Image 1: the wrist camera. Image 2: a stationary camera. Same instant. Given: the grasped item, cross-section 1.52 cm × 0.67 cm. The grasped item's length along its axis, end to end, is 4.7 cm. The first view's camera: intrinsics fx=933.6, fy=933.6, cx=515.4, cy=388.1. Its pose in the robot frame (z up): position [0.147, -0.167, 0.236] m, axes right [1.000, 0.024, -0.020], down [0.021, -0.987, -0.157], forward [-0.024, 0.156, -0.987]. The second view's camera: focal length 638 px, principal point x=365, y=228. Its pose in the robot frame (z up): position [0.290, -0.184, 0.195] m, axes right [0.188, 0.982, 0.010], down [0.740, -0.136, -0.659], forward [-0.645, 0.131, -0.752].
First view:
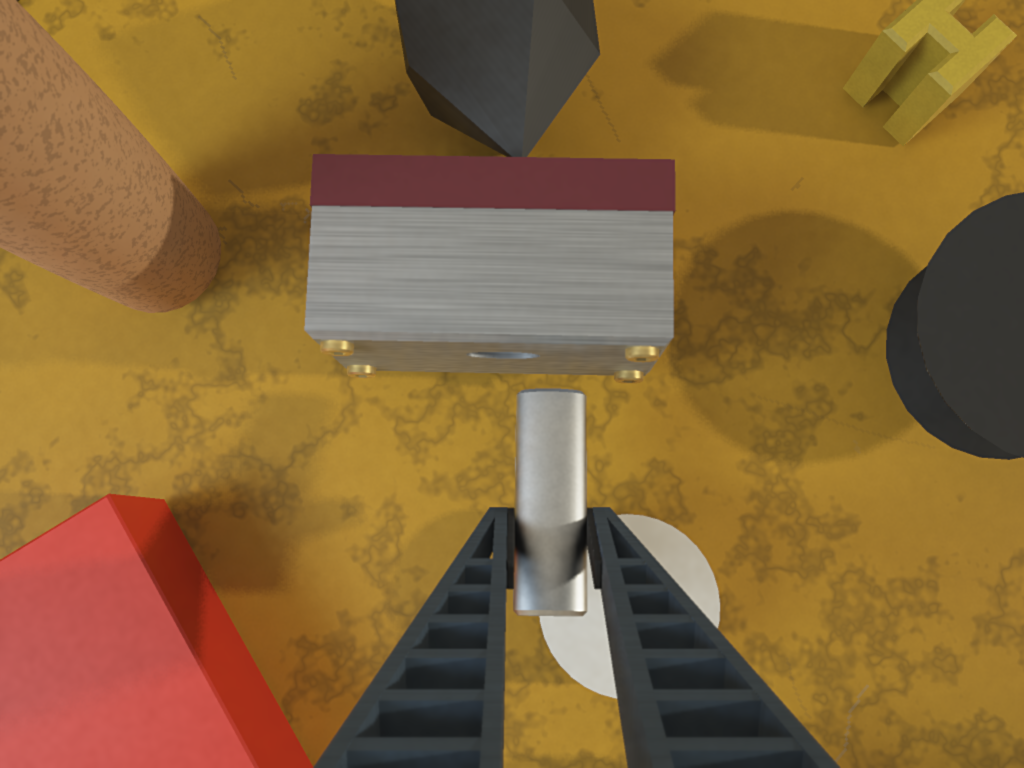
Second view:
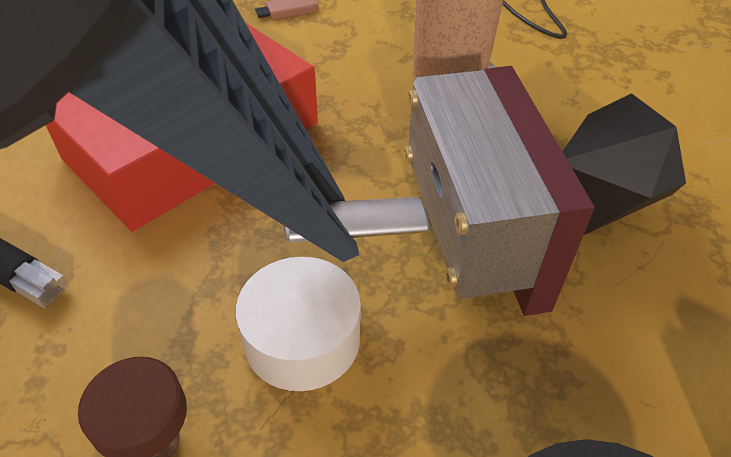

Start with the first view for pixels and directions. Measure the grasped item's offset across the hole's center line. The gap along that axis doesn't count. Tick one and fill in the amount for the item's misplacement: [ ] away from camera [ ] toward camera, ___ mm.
Away from camera, 5.0 mm
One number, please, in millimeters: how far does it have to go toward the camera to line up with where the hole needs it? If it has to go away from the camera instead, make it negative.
+5.0 mm
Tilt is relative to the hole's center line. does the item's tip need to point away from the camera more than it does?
no
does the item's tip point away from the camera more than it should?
yes
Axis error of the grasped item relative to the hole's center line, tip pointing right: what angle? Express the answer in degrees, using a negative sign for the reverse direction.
-1
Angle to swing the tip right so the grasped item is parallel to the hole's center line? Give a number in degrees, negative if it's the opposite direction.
1
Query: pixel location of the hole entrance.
x=503, y=355
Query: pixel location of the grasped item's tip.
x=551, y=391
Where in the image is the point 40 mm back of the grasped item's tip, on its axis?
x=550, y=578
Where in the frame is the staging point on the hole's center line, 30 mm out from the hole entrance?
x=499, y=496
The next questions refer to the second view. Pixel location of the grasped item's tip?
x=424, y=214
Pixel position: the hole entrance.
x=436, y=179
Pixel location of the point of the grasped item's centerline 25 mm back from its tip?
x=351, y=218
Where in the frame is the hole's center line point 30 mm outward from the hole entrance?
x=351, y=190
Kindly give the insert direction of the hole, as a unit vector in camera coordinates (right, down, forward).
[0.98, -0.14, 0.13]
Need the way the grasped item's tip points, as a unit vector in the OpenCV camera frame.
[0.97, -0.07, 0.23]
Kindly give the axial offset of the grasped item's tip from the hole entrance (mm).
6.8 mm
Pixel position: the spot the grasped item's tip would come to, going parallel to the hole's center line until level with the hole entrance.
x=443, y=211
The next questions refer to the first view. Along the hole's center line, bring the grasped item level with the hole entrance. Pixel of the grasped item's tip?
x=551, y=360
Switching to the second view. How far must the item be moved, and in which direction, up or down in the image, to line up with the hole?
11.2 mm up
